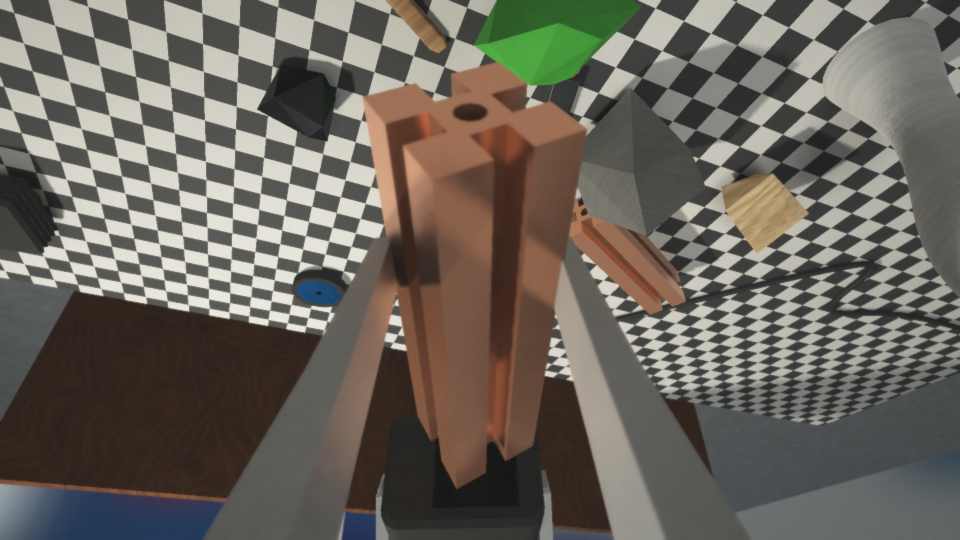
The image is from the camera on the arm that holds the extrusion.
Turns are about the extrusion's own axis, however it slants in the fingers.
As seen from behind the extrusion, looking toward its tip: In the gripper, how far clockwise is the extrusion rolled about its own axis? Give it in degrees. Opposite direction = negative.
-29
